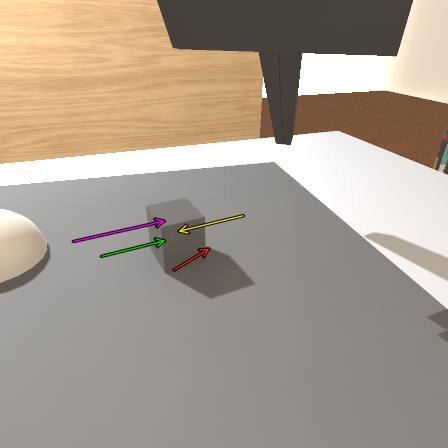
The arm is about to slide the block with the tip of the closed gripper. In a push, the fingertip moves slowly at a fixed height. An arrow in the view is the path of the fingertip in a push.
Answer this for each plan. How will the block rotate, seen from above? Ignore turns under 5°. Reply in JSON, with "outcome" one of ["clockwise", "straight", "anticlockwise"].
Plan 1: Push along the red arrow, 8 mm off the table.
{"outcome": "anticlockwise"}
